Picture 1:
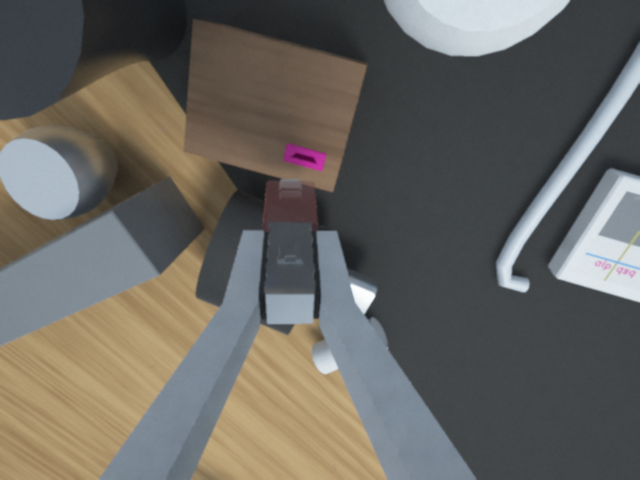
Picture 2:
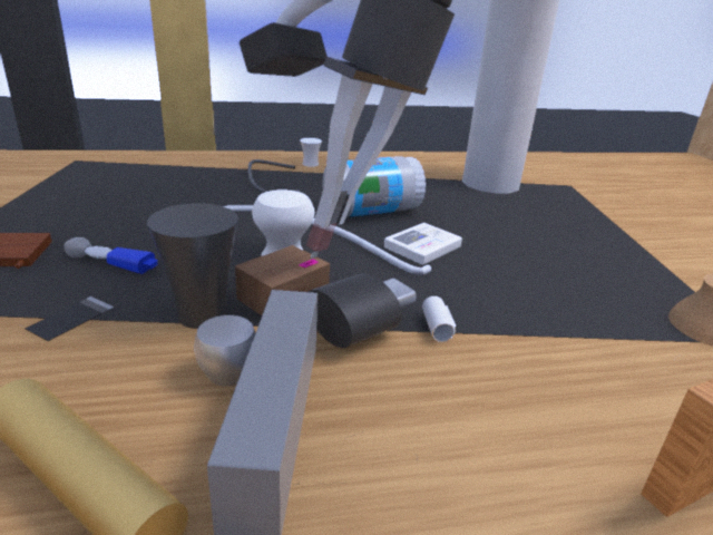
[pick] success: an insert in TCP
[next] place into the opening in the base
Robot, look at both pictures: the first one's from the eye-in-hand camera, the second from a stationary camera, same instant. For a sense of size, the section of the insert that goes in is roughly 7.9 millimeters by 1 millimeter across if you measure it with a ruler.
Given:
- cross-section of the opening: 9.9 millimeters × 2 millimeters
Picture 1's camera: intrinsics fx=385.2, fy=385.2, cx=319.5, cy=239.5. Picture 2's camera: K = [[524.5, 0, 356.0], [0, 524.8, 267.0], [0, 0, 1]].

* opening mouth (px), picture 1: (304, 157)
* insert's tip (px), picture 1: (290, 180)
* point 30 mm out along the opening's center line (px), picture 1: (287, 182)
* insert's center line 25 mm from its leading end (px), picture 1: (290, 221)
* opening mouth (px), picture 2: (308, 262)
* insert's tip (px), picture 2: (312, 257)
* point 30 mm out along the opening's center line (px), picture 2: (309, 228)
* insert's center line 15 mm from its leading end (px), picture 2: (318, 241)
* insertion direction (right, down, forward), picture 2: [-0.06, 0.88, 0.46]
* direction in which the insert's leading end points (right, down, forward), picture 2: [-0.34, 0.85, 0.40]
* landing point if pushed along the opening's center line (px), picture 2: (312, 266)
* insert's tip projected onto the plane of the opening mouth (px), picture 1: (294, 173)
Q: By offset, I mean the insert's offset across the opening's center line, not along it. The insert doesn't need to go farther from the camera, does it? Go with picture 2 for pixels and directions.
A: Yes, it does.
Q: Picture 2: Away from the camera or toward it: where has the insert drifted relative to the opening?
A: Toward it
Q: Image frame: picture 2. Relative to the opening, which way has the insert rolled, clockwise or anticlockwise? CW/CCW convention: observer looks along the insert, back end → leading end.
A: anticlockwise
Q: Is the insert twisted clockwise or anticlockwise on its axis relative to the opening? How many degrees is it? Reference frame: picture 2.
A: 10° anticlockwise
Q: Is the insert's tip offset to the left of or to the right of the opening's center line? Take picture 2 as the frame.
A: right
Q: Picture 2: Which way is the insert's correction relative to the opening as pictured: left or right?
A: Left
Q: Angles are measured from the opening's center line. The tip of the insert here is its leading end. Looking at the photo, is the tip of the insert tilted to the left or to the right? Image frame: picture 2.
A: To the left.
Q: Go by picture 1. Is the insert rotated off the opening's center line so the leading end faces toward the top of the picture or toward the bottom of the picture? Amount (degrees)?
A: 13° up
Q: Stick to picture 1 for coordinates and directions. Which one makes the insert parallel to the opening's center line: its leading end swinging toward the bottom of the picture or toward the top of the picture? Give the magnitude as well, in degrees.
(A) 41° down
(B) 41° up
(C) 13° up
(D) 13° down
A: D
